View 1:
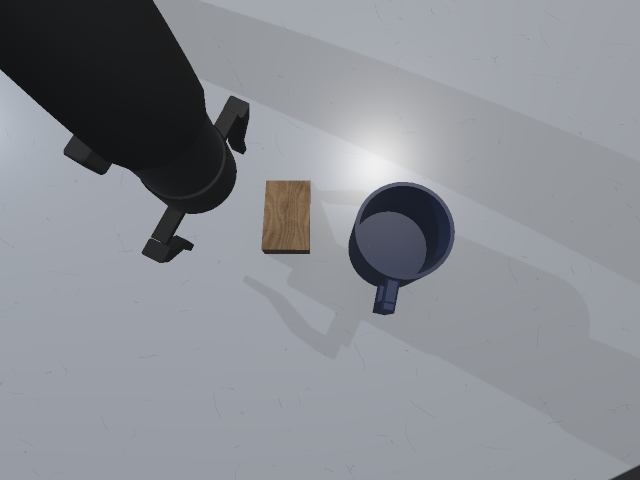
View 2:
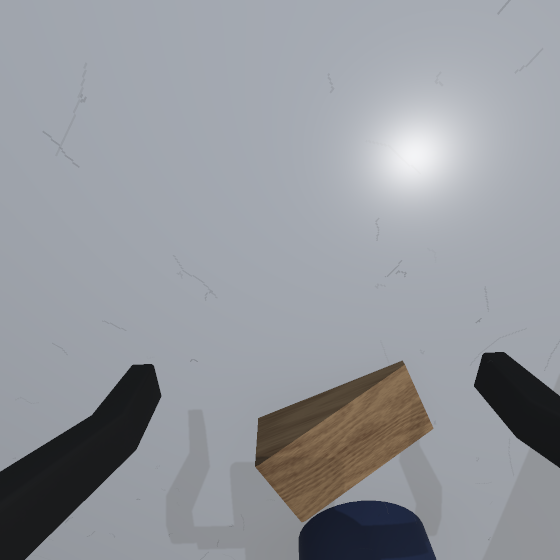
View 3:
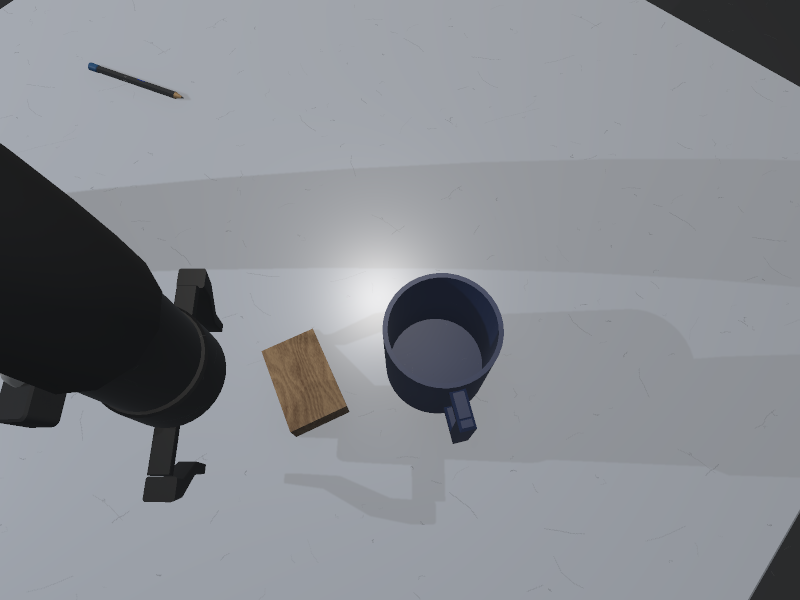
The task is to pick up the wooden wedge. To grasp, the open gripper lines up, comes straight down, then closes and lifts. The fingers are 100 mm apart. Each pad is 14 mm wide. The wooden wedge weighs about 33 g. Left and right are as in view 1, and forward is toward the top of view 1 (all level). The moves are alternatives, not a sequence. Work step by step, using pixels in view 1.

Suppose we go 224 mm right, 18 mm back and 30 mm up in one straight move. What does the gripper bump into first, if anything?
Path of the gripper's tip: [213, 196] to [454, 206]
Height above the table: 42 mm to 72 mm
After 155 mm, a finger hits the mug at [357, 254].
Answer: The mug

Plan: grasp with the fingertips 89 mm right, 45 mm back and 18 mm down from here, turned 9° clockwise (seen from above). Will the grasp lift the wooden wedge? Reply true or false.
Open fingertips: [276, 287] and [334, 205]
Their height above the table: 24 mm
Way in: clear.
The fingers overlap it by 2 mm from their tips.
They meet a corner or a slope.
That's too steep for friction to hold.
Answer: false

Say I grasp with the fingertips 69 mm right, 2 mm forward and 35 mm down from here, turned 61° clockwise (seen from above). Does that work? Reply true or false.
Open fingertips: [239, 205] and [334, 201]
Their height above the table: 7 mm
Way in: clear.
The fingers overlap it by 6 mm from their tips.
Width at the pads: 46 mm
Once gripped, the pads press on it head-on.
Weight: about 33 g
Center of mass: [287, 224], 23 mm horizontally from the middle of where it's gripped
The pads can hold that.
Answer: true

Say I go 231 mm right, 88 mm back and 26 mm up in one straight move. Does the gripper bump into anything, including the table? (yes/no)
Path of the gripper's tip: [213, 196] to [464, 284]
Height above the table: 42 mm to 68 mm
After 139 mm, a finger hits the mug at [377, 198].
Answer: yes

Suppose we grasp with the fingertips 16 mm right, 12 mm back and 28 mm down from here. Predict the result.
Open fingertips: [211, 258] and [256, 173]
Their height above the table: 14 mm
Way in: clear.
Between the pads: nothing. They close 18 mm to the side of it.
Answer: The fingers miss it, and close on air.

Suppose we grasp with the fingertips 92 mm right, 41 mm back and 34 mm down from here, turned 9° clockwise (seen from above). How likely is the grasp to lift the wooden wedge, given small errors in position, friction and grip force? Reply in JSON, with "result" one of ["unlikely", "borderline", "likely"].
Open fingertips: [280, 283] and [336, 204]
Their height above the table: 8 mm
Way in: clear.
The fingers overlap it by 19 mm from their tips.
They meet a corner or a slope.
That's too steep for friction to hold.
Answer: {"result": "unlikely"}

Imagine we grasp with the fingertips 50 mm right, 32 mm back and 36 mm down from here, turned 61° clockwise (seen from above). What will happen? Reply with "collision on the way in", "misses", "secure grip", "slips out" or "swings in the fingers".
Open fingertips: [219, 238] and [316, 233]
Their height above the table: 6 mm
Way in: clear.
The fingers overlap it by 18 mm from their tips.
Width at the pads: 48 mm
Once gripped, the pads press on it about 5° from head-on.
Weight: about 33 g
Center of mass: [287, 224], 10 mm horizontally from the middle of where it's gripped
The pads can hold that.
Answer: secure grip
